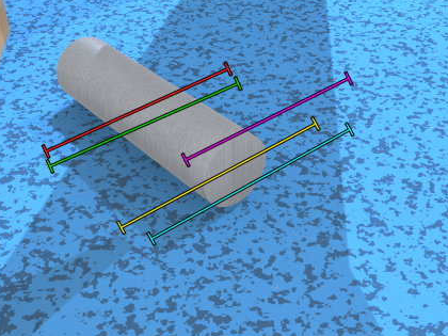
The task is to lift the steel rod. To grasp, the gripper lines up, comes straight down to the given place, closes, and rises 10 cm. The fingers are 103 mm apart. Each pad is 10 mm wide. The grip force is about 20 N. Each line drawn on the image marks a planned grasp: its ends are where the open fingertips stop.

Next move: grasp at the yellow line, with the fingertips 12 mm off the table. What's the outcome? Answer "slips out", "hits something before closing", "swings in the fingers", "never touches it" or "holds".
swings in the fingers
